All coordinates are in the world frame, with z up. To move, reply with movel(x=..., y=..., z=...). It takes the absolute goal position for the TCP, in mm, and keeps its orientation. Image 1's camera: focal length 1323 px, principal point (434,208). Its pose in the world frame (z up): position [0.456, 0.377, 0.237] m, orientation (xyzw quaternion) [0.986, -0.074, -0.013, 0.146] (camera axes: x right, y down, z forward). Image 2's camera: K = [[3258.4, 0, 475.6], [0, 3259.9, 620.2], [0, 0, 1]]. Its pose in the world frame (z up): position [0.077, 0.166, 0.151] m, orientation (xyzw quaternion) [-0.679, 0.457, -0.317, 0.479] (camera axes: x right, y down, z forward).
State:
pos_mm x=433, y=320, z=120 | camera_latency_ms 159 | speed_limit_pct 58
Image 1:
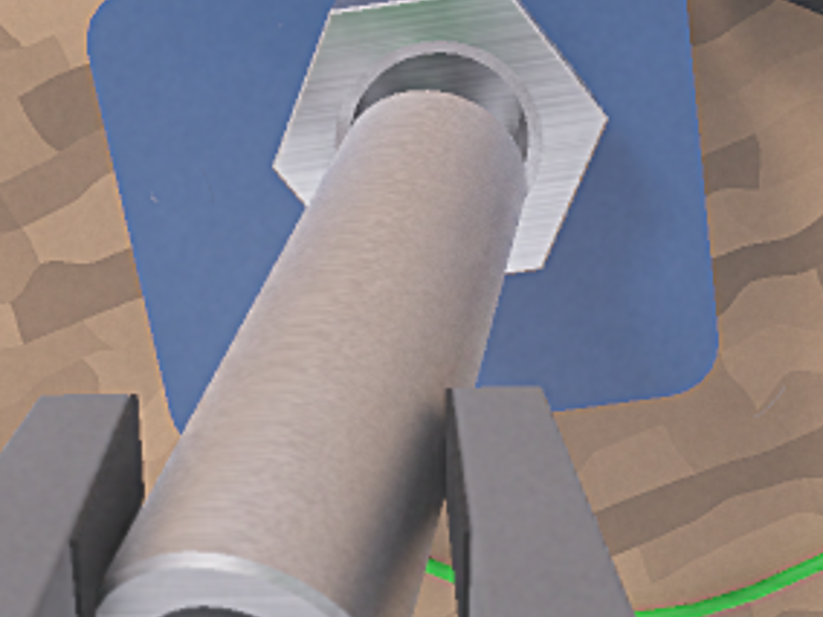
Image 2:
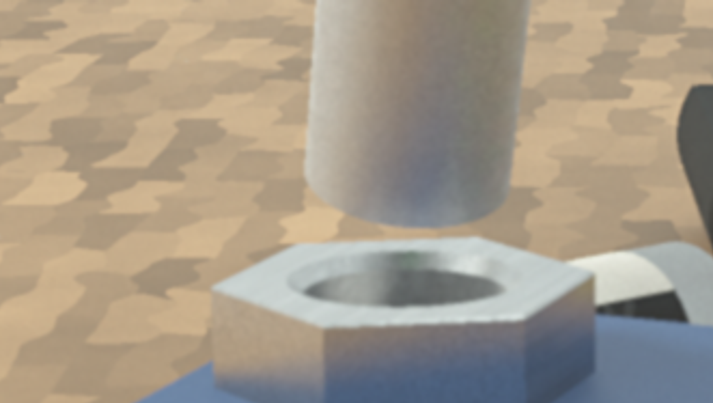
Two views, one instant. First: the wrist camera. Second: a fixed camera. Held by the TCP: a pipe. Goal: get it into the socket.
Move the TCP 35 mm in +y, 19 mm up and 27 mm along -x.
movel(x=406, y=355, z=139)

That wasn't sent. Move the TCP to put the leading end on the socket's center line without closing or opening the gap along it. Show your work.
Now at x=433, y=320, z=120
Move by x=1, y=1, z=0
x: 433 + 1 = 434
y: 320 + 1 = 321
z: 120 + 0 = 120
Answer: movel(x=434, y=321, z=120)
